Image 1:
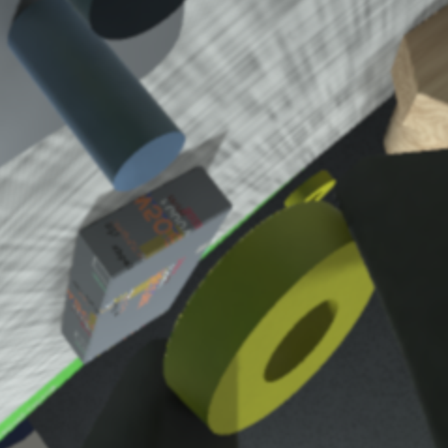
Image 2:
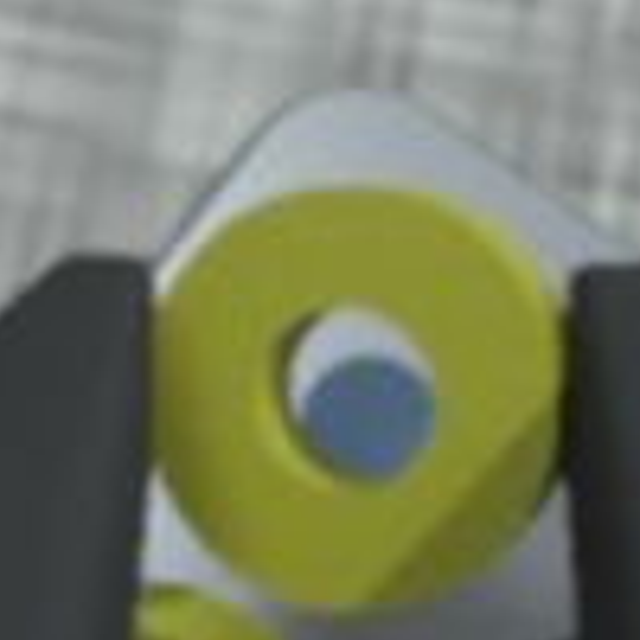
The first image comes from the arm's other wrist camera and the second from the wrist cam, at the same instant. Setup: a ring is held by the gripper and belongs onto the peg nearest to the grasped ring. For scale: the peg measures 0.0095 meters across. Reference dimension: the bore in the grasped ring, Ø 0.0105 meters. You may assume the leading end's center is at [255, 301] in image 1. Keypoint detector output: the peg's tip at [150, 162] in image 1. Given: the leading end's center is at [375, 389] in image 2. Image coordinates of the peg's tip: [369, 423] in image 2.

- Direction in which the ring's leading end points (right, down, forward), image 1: [-0.66, -0.60, 0.46]
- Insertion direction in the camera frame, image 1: [-0.60, -0.79, 0.16]
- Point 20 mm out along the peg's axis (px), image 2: [372, 386]
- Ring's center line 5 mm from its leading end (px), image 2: [351, 398]
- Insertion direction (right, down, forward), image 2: [-0.02, 0.35, 0.94]
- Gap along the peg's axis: 18.6 mm
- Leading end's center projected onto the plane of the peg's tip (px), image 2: [372, 423]
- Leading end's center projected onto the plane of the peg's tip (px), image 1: [148, 163]
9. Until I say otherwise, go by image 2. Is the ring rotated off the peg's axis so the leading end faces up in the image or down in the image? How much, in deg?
Up, 13 degrees
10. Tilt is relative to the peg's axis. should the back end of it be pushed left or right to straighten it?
right
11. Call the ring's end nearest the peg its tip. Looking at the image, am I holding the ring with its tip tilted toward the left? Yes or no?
No
